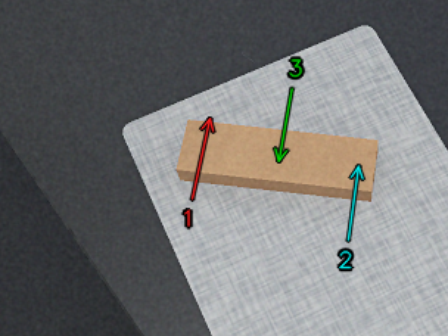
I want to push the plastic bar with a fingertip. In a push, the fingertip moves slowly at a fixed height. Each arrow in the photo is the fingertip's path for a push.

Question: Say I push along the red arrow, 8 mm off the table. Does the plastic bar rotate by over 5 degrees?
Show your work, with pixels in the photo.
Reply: The push goes from (192, 199) to (210, 118).
In the photo, it goes mostly up.
The center of mass is at (278, 160).
The push's line passes left of the center of mass.
Pushing up, left of the center of mass, turns it clockwise.
Answer: Yes
